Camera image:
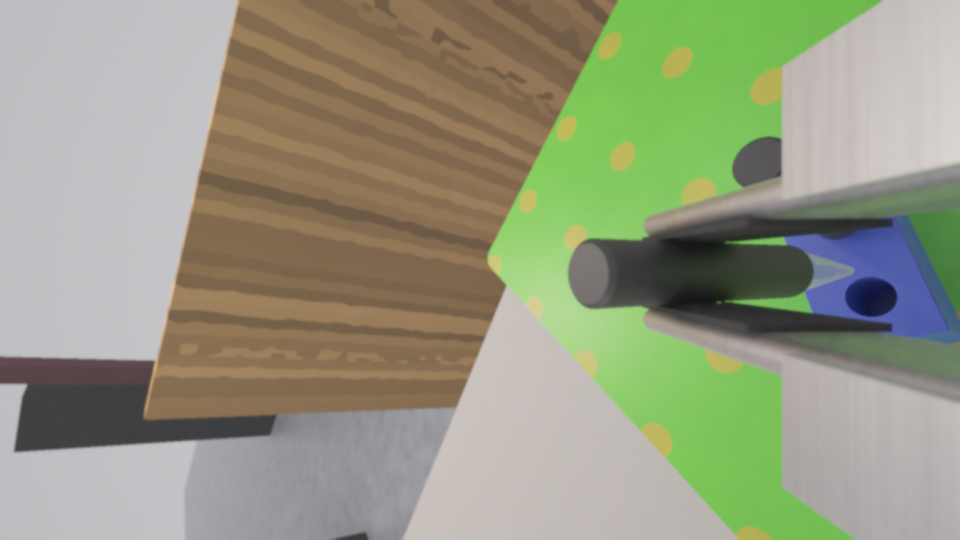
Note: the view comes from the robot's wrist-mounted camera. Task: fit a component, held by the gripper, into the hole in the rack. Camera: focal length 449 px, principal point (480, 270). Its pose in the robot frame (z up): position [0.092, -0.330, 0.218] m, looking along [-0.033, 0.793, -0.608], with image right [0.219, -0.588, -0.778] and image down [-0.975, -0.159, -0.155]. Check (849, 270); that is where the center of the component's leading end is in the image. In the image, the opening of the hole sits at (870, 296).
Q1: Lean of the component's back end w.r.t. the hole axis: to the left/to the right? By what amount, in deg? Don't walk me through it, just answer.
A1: 12 deg left

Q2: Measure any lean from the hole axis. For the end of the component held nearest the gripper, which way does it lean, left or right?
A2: left

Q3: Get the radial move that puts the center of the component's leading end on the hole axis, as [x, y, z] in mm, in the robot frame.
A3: [-4.6, -1.4, 0.0]

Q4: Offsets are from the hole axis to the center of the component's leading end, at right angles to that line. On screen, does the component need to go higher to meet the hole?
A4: No

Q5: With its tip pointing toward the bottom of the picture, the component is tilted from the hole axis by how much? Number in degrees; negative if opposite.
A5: -7

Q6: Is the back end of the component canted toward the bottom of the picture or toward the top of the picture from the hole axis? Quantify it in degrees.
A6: 7 deg down

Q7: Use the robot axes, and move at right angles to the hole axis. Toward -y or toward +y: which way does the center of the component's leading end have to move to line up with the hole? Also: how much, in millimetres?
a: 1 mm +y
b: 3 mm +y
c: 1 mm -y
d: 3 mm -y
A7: c

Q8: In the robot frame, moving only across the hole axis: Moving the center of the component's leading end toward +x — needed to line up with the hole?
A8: No

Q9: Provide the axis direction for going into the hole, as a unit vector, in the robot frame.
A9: [0.00, 0.00, -1.00]

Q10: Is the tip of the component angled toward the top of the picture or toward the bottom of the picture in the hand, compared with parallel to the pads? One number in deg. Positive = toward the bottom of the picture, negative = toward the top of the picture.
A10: 0

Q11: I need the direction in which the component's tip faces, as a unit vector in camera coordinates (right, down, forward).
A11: [0.89, -0.01, 0.46]

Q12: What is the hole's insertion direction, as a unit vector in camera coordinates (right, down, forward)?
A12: [0.78, 0.15, 0.61]

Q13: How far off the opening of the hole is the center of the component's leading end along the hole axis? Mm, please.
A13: Can't tell exactly when looking along the axis: probably 6 to 25 mm. A side view would settle it.

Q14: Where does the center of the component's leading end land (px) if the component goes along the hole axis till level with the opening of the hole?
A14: (867, 280)
